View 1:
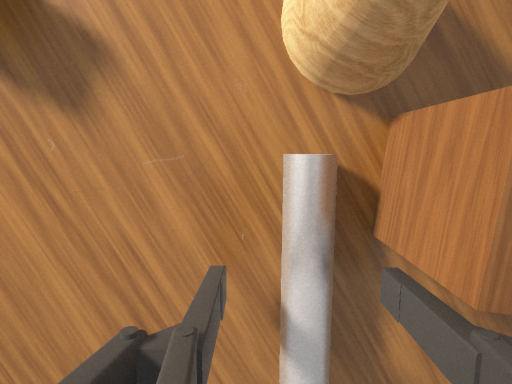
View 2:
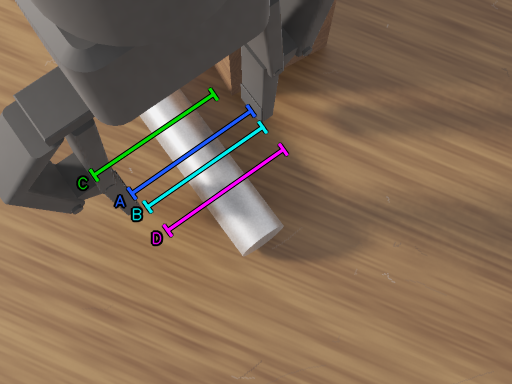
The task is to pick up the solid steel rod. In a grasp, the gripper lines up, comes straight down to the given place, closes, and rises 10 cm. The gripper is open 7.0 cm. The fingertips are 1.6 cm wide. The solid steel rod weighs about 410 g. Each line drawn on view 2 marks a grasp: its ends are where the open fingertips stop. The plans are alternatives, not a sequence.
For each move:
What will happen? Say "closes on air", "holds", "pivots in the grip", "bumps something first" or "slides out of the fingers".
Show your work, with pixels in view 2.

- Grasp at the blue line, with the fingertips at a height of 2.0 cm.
Open fingertips: (131, 193) and (250, 110)
Way in: clear.
The fingers overlap it by 0.4 cm from their tips.
They meet a corner or a slope.
That's too steep for friction to hold.
Answer: slides out of the fingers

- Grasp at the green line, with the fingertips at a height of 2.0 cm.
Open fingertips: (94, 175) and (213, 94)
Way in: a finger hits the wooden block at (226, 23).
Answer: bumps something first
